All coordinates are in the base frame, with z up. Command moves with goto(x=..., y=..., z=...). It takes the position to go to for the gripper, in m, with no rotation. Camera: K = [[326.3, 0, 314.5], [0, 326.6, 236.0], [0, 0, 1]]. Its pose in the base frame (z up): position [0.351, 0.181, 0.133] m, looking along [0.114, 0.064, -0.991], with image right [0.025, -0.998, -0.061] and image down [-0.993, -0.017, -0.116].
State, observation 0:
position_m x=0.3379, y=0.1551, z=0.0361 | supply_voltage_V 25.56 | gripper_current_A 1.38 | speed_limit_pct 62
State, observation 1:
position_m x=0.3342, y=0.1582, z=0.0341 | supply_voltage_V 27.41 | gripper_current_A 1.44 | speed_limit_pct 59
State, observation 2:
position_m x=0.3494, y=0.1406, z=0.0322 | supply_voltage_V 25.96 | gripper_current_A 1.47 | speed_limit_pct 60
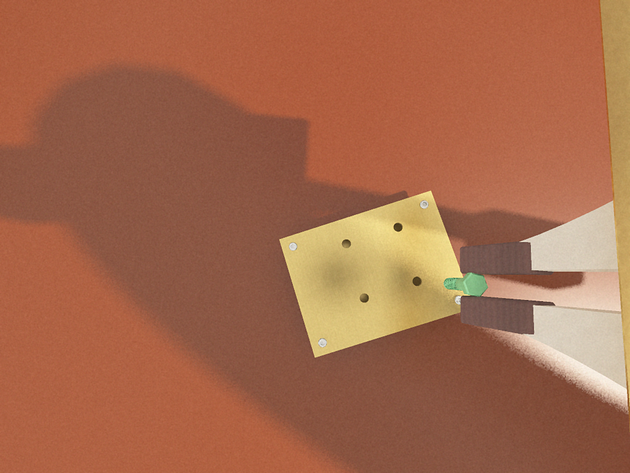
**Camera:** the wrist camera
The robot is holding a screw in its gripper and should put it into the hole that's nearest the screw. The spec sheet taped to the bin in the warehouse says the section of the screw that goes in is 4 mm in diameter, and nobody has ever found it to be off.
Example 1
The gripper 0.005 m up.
goto(x=0.3494, y=0.1406, z=0.0372)

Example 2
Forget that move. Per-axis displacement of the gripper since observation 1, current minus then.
x=0.0152, y=-0.0176, z=-0.0019

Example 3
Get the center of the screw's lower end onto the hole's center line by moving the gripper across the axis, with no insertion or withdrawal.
goto(x=0.3493, y=0.1406, z=0.0322)

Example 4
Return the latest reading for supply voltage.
25.96 V
